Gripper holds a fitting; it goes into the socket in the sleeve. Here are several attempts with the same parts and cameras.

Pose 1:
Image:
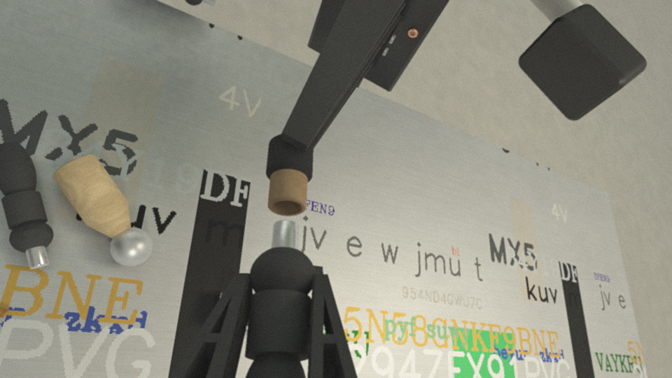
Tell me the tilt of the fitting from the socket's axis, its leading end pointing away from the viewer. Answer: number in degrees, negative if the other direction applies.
0

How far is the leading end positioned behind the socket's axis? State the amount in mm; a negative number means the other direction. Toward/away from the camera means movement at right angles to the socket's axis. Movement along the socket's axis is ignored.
1.9

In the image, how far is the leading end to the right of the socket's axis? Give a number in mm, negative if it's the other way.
0.2

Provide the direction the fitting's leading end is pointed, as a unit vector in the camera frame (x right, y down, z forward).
[0.00, -0.86, 0.51]

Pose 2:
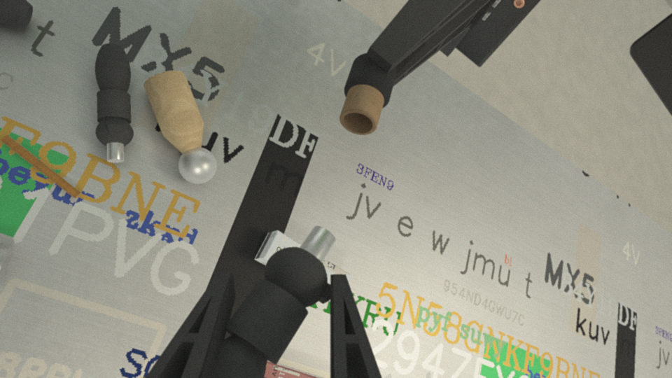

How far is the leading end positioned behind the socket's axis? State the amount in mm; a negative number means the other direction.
16.0

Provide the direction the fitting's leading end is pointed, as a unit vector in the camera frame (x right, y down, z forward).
[0.51, -0.73, 0.45]

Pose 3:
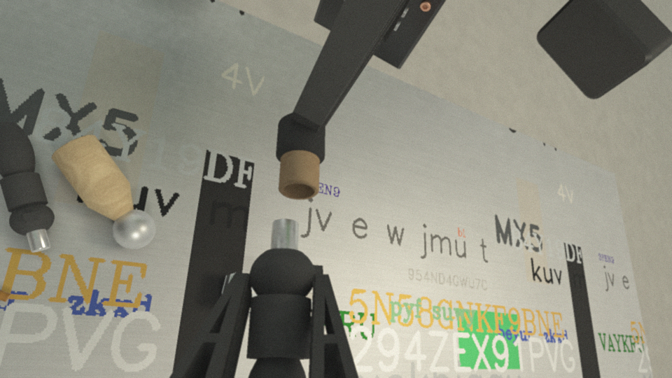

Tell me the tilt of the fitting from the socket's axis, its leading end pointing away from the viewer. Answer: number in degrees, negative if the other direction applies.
-4

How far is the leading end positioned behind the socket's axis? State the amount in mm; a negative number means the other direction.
7.7

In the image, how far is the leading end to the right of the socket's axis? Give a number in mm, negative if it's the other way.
-3.2

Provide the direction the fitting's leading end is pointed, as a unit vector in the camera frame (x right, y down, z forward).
[0.00, -0.91, 0.41]

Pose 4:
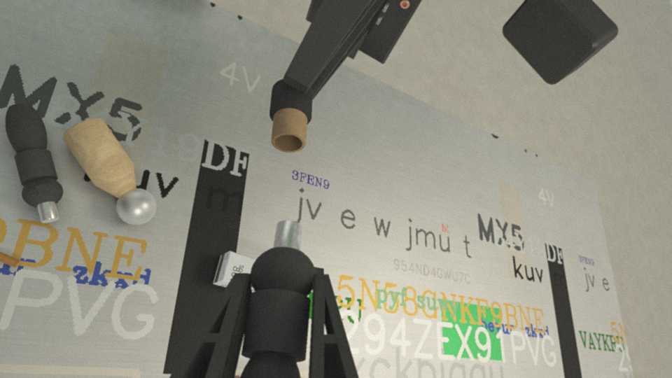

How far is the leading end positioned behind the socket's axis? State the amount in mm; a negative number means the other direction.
0.8

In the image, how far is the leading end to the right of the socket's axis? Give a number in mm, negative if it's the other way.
2.0

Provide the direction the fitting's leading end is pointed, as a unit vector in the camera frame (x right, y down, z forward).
[0.05, -0.85, 0.52]

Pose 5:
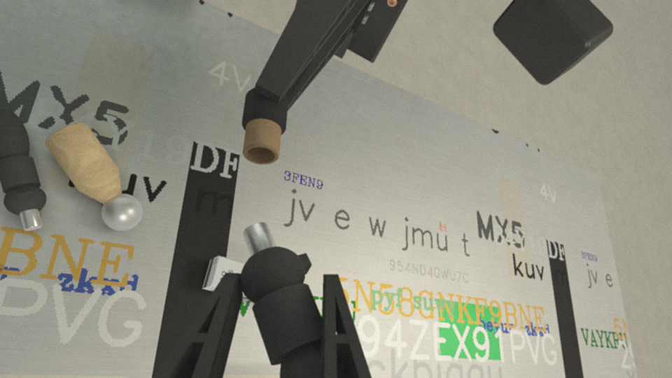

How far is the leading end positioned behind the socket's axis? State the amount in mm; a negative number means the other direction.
2.0

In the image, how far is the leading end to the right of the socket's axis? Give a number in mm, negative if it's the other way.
0.7

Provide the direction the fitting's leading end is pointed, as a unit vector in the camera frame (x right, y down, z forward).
[-0.40, -0.81, 0.44]

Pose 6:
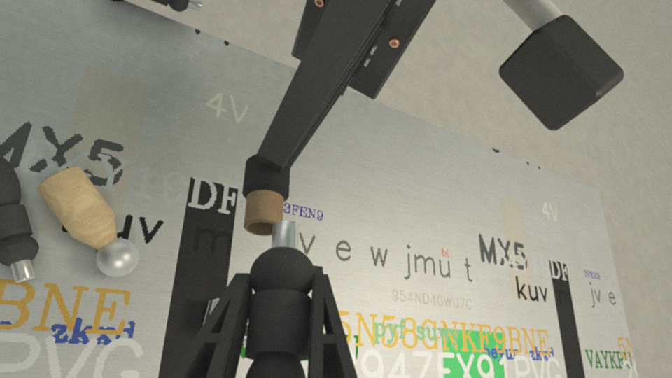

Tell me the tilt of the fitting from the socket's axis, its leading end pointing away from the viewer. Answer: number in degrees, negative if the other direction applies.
1

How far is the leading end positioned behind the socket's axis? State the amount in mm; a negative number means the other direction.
-3.3

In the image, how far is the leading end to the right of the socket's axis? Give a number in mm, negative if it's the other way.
6.8

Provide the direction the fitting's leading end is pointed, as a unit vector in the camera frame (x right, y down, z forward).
[0.00, -0.86, 0.51]

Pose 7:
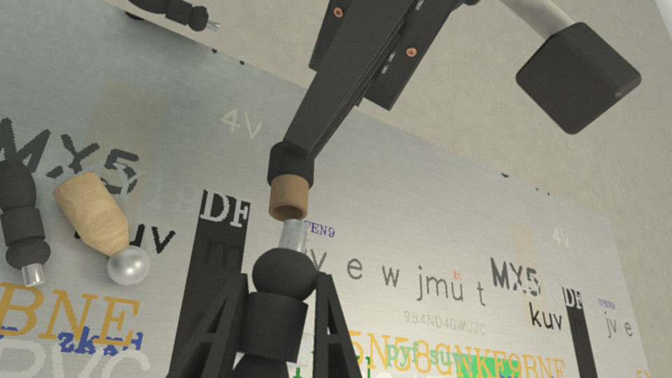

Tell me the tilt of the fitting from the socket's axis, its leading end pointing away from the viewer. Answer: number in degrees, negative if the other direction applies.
-13

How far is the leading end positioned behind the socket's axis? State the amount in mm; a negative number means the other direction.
-0.4

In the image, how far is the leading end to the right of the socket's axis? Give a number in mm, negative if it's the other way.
2.9

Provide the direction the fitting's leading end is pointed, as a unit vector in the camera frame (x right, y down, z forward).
[0.18, -0.90, 0.39]

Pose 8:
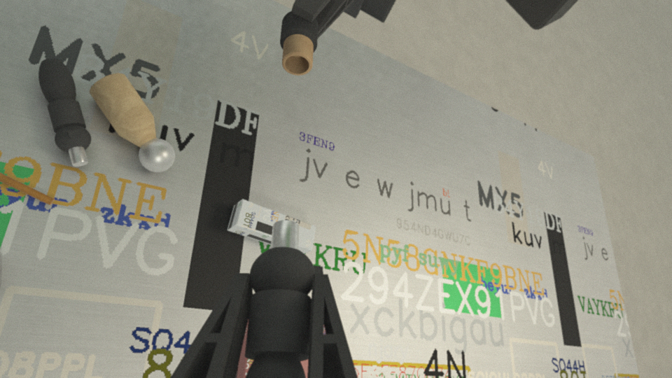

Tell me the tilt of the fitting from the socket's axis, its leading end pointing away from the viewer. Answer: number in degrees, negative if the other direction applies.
0

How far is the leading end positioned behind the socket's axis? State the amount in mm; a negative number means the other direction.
0.0

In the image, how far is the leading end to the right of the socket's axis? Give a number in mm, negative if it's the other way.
0.0

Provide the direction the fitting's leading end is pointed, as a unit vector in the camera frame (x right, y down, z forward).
[0.00, -0.86, 0.51]
